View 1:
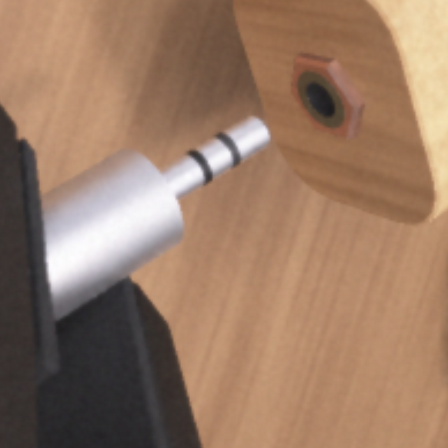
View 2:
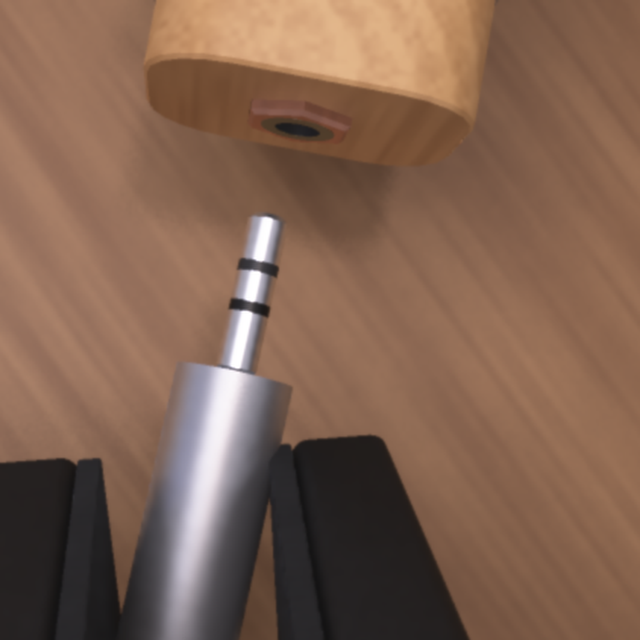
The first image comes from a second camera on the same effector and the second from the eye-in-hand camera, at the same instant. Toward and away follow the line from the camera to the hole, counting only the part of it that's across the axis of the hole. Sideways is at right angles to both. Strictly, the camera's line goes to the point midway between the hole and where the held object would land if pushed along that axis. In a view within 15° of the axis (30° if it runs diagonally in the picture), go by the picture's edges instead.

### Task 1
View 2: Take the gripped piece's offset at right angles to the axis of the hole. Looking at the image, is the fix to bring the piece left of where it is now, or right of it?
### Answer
The fix is to bring it right.
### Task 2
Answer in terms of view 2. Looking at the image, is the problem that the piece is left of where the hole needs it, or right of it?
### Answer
It's left of it.
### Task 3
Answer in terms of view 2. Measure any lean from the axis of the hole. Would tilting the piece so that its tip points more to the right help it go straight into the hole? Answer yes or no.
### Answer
no
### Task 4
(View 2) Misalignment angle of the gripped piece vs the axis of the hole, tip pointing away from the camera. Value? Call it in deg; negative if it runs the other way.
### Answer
0.1
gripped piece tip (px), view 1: (261, 129)
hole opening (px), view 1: (320, 99)
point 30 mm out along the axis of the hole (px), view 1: (83, 255)
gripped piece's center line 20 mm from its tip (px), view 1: (96, 228)
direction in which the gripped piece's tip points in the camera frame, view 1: [0.82, -0.43, 0.38]
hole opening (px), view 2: (297, 129)
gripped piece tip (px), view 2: (269, 216)
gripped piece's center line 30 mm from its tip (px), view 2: (194, 560)
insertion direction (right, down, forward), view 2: [0.17, -0.98, 0.07]
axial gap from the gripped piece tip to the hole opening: 8.0 mm
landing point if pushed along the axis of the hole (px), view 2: (285, 126)
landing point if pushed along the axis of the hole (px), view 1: (320, 90)
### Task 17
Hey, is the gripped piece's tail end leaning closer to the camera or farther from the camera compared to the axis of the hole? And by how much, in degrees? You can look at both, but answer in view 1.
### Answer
closer, 1.1°
